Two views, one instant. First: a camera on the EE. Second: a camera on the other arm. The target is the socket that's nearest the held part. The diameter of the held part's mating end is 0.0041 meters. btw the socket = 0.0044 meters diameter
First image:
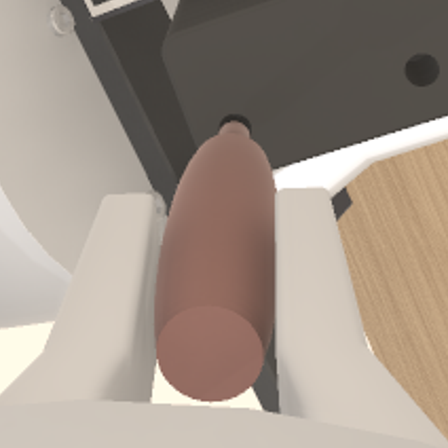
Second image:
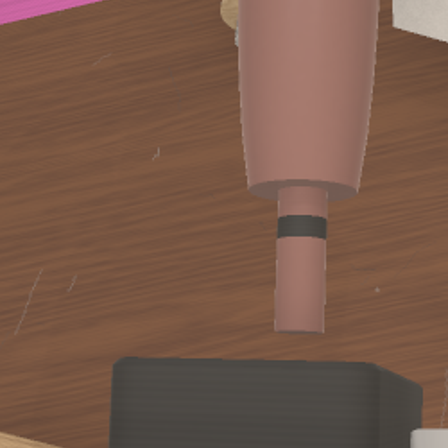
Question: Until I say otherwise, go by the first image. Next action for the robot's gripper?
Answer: It's lined up and straight, so slide it straight in.
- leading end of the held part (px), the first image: (234, 136)
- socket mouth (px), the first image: (235, 129)
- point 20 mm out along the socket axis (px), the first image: (228, 187)
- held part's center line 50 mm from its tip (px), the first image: (212, 327)
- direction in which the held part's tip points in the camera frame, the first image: [0.10, -0.26, 0.96]
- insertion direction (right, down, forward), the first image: [0.10, -0.26, 0.96]
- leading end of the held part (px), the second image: (299, 332)
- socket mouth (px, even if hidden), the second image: (298, 363)
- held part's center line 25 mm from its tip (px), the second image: (307, 36)
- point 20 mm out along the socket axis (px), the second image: (304, 123)
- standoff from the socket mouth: 2.5 mm
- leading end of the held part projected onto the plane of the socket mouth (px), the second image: (298, 363)
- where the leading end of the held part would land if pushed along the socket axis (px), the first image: (235, 129)
